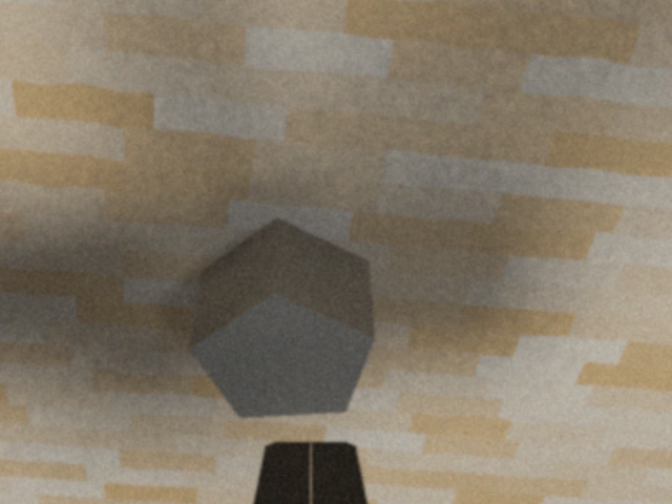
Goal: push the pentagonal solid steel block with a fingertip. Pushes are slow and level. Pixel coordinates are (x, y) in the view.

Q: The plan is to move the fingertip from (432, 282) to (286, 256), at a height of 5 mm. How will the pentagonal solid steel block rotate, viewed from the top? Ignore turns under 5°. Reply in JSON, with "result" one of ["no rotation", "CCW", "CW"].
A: {"result": "CCW"}

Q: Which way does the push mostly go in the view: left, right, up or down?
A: left
